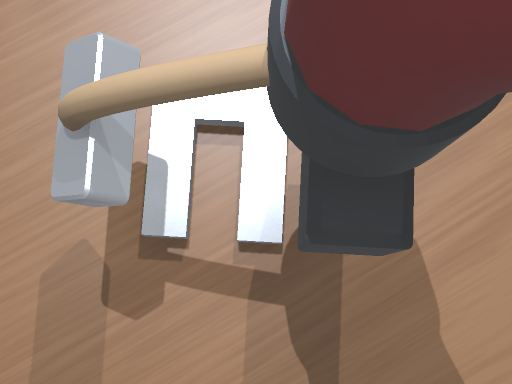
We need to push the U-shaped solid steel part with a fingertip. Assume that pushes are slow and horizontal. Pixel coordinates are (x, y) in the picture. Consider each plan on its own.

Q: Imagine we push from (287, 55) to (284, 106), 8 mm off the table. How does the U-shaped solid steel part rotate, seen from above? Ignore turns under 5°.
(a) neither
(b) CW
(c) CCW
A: b

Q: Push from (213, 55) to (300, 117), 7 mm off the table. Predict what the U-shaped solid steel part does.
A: It slides, and turns clockwise by about 25° (seen from above).

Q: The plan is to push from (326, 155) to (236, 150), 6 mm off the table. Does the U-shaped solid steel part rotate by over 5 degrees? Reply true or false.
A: false

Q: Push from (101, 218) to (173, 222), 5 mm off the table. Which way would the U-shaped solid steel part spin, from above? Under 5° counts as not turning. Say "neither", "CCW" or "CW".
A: CCW

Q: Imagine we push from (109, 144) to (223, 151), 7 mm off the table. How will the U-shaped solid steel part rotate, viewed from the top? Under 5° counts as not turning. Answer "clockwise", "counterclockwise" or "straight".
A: straight

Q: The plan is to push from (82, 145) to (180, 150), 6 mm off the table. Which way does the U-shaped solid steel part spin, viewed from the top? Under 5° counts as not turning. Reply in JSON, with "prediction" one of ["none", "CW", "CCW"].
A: {"prediction": "none"}

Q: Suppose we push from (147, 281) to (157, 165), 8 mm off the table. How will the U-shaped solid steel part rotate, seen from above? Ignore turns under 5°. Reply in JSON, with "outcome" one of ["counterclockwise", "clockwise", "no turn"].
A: {"outcome": "clockwise"}

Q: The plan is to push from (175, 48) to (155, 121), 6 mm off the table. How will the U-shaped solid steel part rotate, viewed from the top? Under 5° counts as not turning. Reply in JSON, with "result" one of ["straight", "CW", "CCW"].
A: {"result": "CCW"}

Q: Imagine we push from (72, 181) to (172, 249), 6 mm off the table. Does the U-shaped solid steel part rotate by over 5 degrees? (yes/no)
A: yes

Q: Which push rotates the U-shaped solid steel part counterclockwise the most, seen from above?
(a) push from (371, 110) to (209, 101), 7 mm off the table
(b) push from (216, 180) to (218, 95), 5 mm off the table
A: (a)

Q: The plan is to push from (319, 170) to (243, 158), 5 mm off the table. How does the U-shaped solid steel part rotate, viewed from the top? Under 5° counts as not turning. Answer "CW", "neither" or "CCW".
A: neither

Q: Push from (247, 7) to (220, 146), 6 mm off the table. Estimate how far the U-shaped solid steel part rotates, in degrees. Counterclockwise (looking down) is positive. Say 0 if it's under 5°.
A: 0

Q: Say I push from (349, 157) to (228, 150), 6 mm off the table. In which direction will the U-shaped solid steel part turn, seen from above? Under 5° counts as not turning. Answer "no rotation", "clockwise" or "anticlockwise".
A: no rotation
